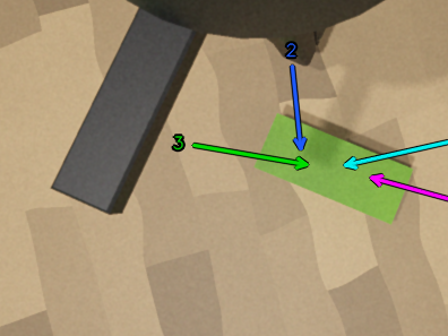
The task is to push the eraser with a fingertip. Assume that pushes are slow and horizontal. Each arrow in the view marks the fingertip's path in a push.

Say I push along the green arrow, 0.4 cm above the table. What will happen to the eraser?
It slides along with almost no turn.
